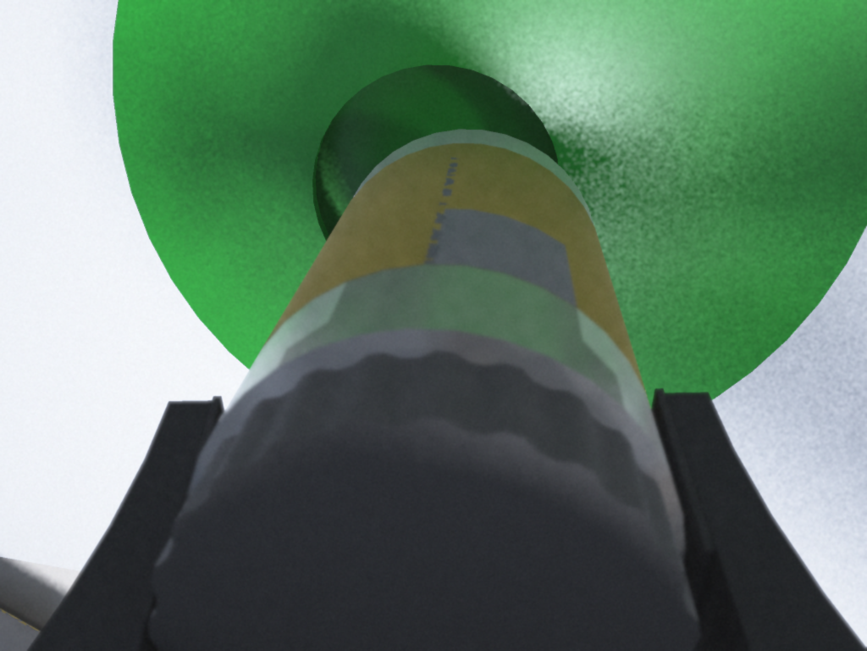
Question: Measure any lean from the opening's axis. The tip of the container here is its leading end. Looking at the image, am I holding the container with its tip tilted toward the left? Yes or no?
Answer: No

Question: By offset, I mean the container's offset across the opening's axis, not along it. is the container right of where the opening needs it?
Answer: yes

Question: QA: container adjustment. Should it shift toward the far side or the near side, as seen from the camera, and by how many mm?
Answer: Near side, 9.0 mm

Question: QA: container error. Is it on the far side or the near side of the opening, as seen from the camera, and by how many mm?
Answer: Far side, 9.0 mm
